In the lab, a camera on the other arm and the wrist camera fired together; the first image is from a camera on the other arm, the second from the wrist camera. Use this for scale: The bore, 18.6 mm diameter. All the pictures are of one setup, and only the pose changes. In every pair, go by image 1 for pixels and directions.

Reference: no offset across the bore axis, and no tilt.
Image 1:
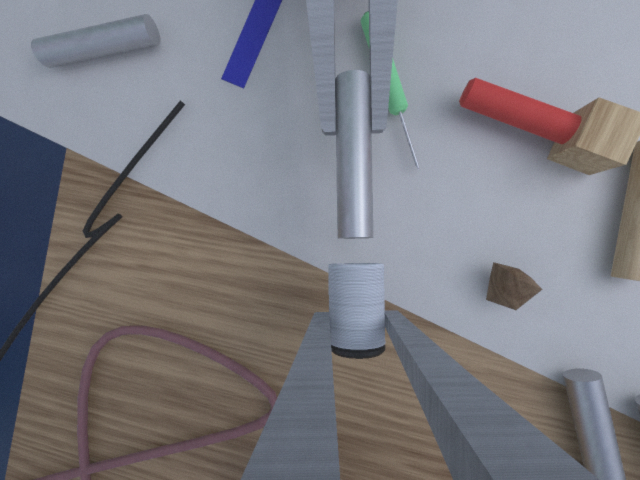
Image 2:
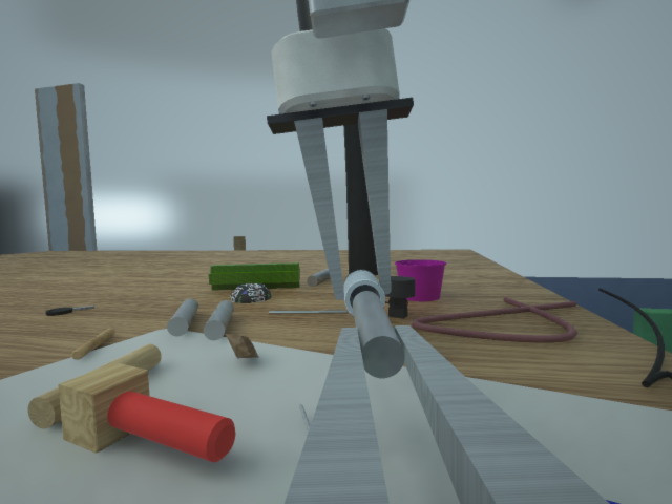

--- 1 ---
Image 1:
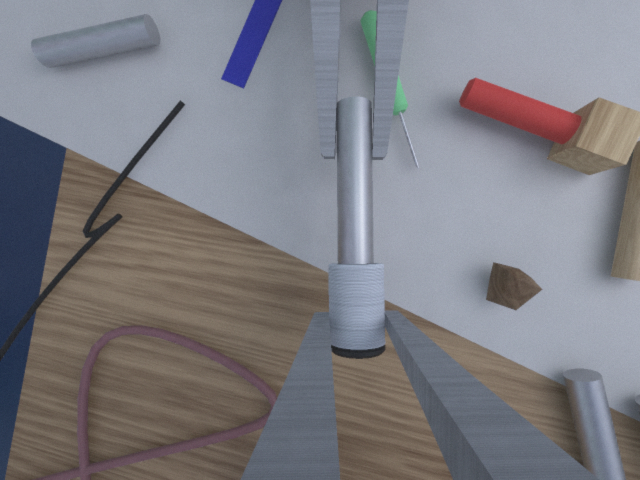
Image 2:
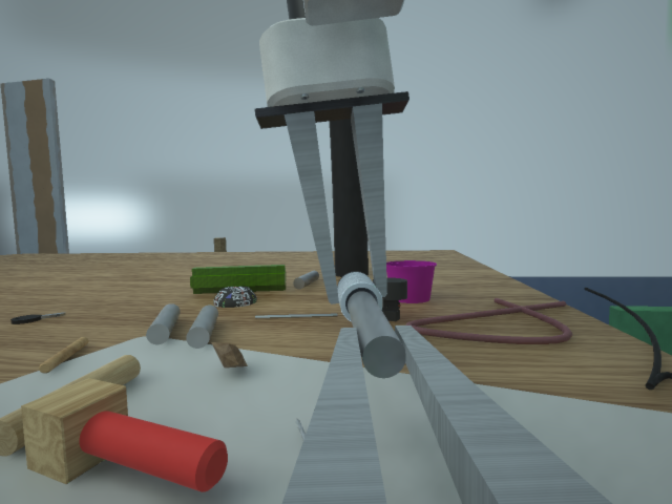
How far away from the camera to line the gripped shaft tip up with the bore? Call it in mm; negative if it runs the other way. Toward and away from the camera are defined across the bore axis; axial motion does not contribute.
-0.9
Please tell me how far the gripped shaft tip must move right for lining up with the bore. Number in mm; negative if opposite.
0.0
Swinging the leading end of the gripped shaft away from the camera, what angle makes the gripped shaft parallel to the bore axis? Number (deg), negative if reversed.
0
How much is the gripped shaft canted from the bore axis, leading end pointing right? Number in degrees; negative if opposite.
0
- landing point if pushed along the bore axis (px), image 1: (355, 263)
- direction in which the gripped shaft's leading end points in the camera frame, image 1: [0.01, 1.00, -0.04]

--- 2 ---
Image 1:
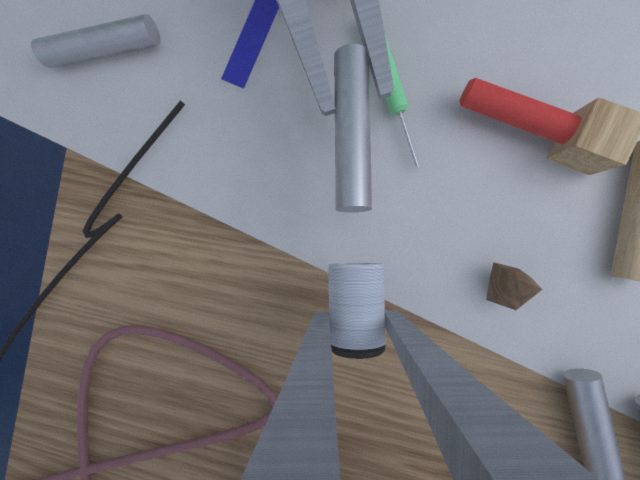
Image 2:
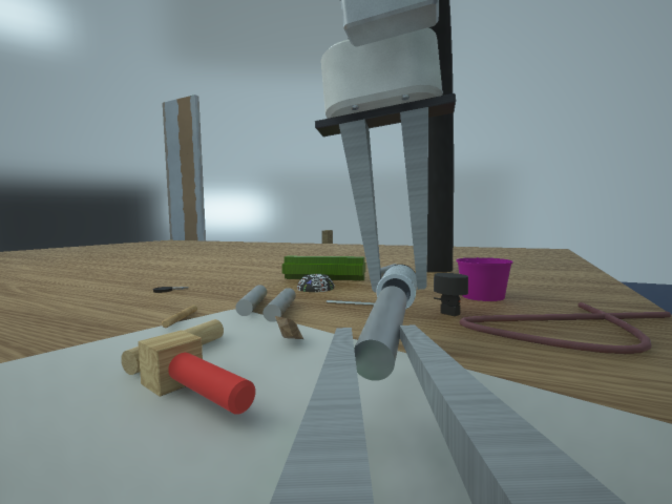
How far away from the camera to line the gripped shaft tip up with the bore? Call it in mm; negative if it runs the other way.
1.8
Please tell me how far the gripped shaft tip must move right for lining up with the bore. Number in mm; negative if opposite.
0.5
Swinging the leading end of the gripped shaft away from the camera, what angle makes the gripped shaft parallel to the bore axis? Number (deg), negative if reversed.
3
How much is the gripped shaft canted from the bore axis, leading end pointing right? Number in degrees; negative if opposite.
0
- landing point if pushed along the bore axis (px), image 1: (354, 263)
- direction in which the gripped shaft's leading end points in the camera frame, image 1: [0.01, 1.00, -0.09]

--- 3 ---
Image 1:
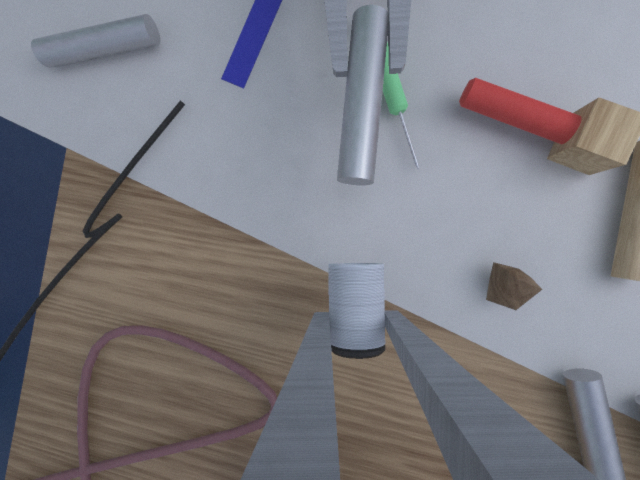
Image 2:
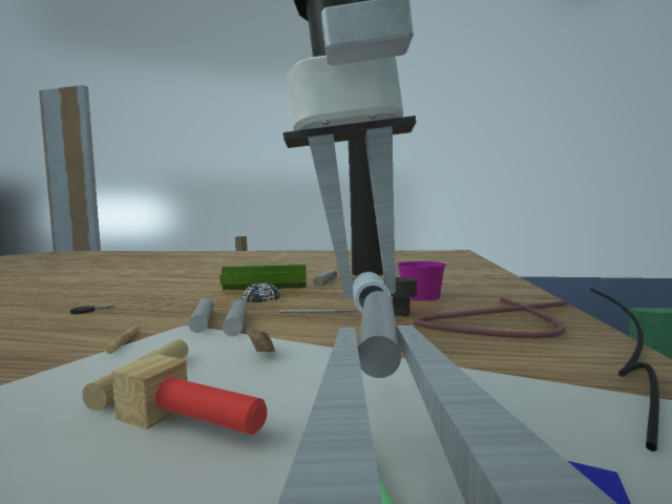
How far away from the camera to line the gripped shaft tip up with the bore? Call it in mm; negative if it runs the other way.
5.7
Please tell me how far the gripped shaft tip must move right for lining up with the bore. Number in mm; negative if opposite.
-0.3
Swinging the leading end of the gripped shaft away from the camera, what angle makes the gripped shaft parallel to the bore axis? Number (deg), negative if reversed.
0
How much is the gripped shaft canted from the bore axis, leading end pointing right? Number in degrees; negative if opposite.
-6
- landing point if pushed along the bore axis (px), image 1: (356, 264)
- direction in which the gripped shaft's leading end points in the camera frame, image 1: [-0.10, 0.99, -0.02]

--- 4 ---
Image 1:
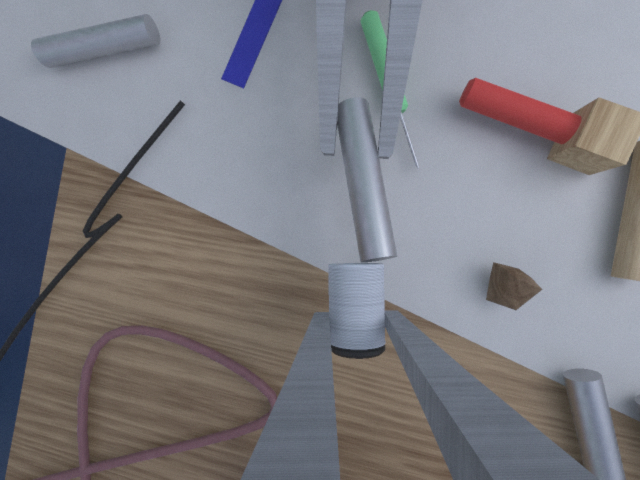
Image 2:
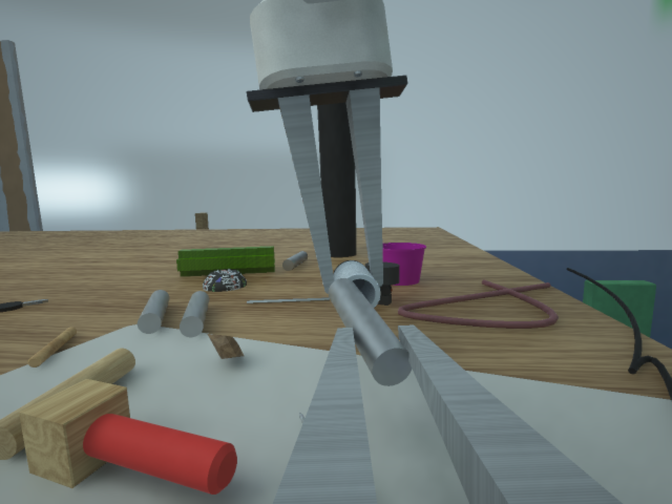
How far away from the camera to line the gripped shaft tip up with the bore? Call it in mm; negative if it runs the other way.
2.7
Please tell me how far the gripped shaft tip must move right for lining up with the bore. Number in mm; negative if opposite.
-10.1
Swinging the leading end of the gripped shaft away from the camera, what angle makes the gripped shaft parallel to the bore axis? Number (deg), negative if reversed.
6
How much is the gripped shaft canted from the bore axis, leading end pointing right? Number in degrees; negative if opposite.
9
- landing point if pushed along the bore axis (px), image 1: (378, 263)
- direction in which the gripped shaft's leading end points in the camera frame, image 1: [0.15, 0.98, -0.17]
